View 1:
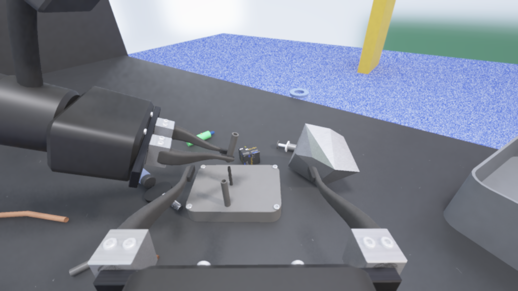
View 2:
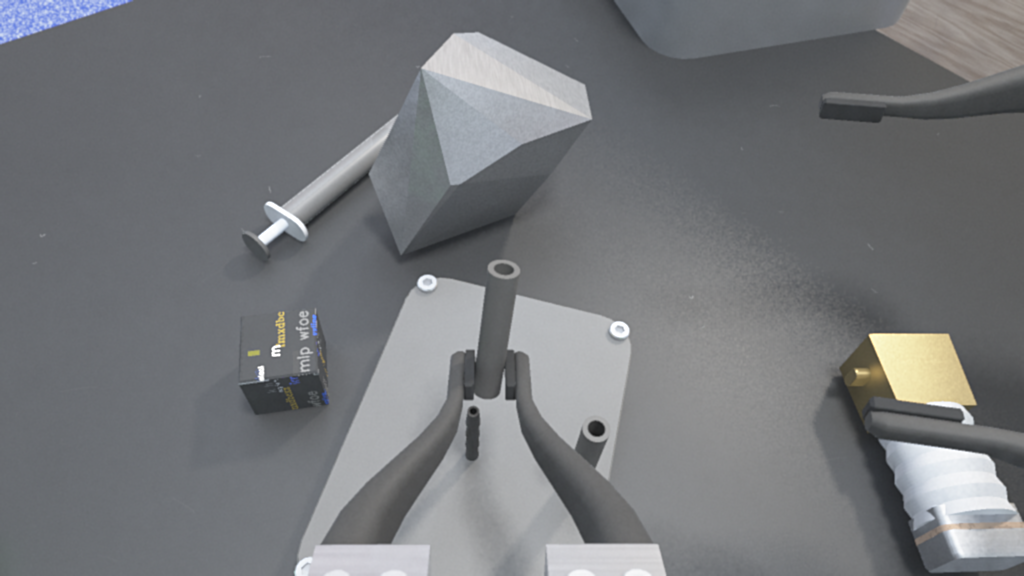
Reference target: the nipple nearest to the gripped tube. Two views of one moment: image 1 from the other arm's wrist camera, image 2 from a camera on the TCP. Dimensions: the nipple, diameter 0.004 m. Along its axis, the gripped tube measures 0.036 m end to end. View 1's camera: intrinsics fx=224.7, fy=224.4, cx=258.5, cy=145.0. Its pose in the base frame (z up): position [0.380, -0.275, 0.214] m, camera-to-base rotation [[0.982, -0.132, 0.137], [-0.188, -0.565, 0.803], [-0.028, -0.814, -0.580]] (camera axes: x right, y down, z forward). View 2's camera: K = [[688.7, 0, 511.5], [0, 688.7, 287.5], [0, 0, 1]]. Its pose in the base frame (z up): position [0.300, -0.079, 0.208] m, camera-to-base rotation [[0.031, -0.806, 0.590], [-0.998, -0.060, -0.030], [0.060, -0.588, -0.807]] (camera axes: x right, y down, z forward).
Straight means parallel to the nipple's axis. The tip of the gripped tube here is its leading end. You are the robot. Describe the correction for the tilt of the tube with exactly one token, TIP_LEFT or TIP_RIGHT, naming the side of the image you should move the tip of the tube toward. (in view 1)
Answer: TIP_RIGHT

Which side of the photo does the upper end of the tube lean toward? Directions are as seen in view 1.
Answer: The right.

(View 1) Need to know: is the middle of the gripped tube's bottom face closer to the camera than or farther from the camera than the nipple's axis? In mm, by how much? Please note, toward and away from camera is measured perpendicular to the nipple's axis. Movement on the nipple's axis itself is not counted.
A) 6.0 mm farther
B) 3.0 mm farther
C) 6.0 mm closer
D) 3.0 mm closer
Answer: D

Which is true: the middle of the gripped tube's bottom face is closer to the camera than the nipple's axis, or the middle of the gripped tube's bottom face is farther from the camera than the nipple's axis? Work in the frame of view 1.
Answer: Closer

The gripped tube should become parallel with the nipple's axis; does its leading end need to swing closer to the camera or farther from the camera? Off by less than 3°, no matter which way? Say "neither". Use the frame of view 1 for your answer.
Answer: Closer

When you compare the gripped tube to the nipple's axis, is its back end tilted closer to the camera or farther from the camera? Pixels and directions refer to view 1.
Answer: Closer
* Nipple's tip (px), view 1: (228, 166)
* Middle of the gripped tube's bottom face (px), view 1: (228, 160)
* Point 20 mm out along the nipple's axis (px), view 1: (227, 153)
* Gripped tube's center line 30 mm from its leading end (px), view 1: (234, 139)
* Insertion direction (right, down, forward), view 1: [0.03, 0.81, 0.58]
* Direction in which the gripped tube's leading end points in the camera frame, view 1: [-0.27, 0.78, 0.56]
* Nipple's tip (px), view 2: (473, 411)
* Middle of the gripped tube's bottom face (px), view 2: (486, 390)
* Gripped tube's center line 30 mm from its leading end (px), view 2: (500, 292)
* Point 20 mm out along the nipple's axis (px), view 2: (474, 373)
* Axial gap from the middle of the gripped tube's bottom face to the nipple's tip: 11.4 mm
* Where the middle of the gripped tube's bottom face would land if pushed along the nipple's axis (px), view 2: (485, 411)
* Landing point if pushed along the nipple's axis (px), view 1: (229, 168)

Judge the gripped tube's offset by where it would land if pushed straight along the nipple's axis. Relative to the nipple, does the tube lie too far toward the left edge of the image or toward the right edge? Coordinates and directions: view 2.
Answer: It lies too far toward the right edge.

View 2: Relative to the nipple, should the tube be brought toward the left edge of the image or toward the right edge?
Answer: It should be brought toward the left edge.
